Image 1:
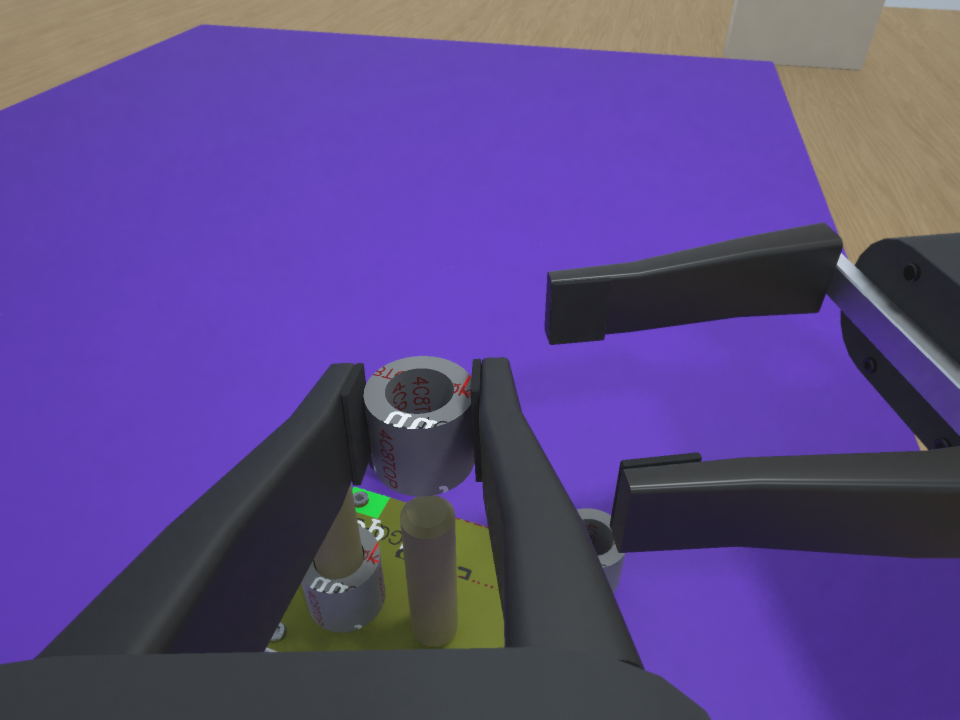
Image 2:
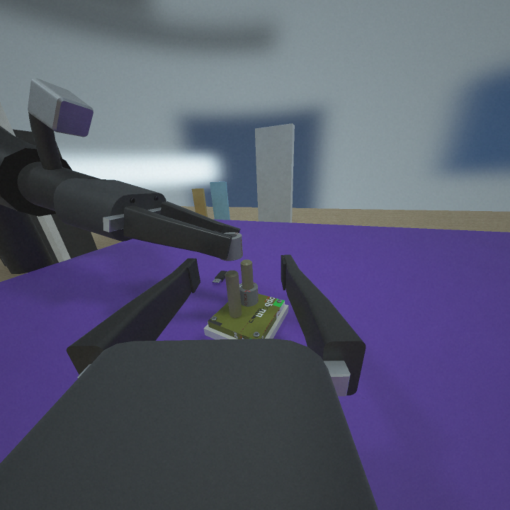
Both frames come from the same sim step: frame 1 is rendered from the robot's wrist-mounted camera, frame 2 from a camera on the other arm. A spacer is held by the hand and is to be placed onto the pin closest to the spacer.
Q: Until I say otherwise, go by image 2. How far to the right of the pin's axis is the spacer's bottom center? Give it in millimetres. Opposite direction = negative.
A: +1
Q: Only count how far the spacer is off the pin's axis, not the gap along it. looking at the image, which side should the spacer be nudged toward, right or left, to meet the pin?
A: left
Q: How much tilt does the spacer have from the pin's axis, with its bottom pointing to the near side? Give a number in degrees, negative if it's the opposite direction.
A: +0.1
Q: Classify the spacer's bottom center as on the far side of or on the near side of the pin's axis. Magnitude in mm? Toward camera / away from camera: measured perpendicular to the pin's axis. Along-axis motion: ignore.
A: 0 mm
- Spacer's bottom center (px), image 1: (424, 457)
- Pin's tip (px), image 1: (427, 511)
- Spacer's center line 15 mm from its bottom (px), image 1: (421, 411)
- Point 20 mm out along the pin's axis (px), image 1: (423, 457)
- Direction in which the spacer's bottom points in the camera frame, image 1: [0.00, 0.79, 0.62]
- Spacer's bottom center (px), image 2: (231, 256)
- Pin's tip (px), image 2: (231, 272)
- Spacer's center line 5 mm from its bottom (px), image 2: (230, 251)
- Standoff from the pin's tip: 19 mm
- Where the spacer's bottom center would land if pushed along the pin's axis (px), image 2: (232, 272)
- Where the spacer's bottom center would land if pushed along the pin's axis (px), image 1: (427, 507)
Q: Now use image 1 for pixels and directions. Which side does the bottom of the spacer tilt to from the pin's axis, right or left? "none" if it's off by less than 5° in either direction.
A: none
